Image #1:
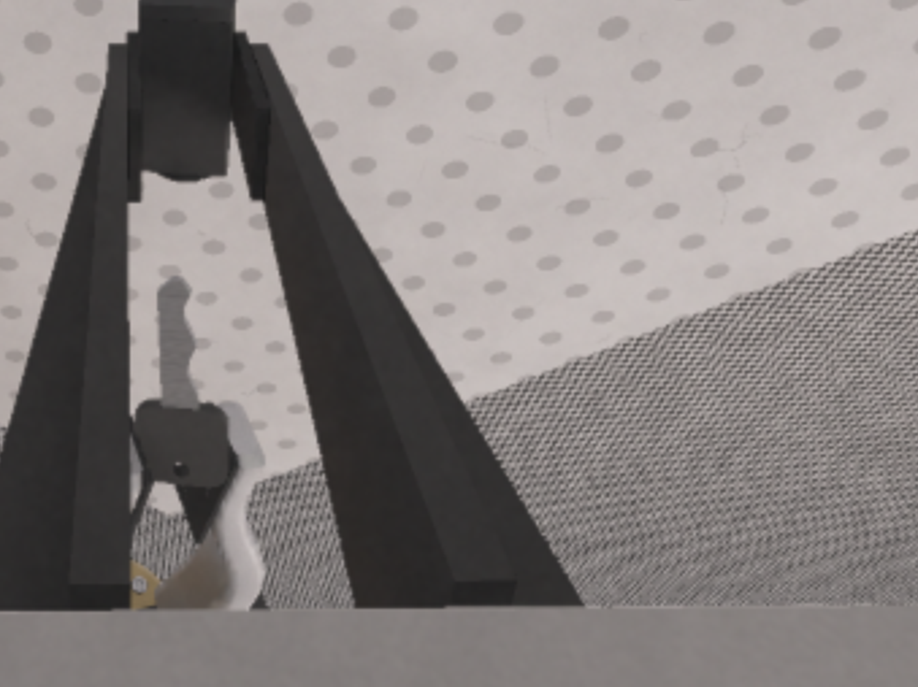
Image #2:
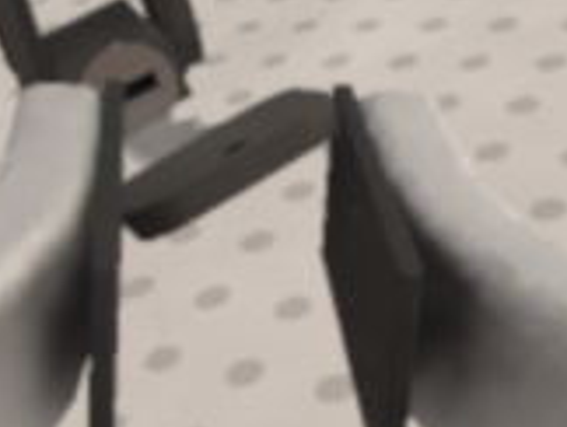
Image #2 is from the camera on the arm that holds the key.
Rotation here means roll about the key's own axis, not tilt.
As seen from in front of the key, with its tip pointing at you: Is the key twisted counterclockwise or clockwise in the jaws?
Clockwise

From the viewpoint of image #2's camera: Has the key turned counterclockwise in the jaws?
Yes

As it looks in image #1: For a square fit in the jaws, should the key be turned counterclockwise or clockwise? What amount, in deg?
Counterclockwise, 31°

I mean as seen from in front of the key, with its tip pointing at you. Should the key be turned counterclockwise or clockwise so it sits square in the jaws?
Counterclockwise
